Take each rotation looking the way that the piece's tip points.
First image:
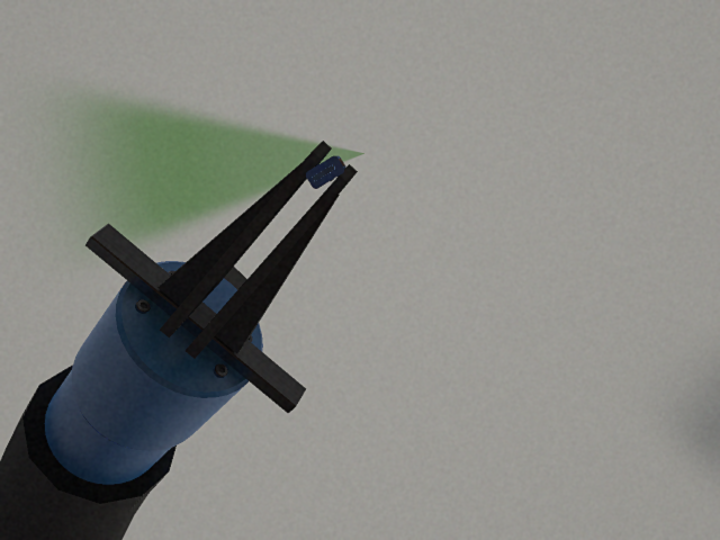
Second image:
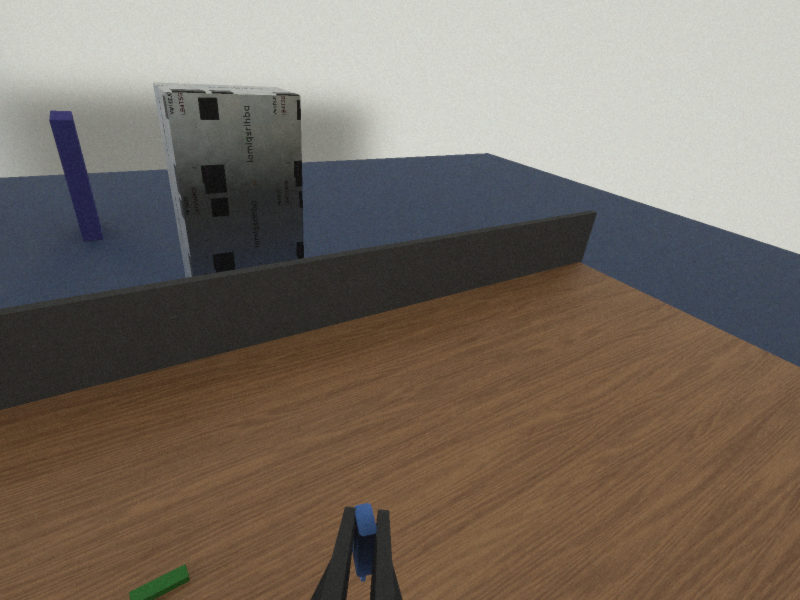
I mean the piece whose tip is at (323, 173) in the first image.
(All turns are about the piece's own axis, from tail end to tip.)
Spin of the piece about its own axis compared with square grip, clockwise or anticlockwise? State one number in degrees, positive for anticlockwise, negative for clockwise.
17

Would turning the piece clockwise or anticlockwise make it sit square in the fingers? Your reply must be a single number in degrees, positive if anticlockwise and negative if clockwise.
-17
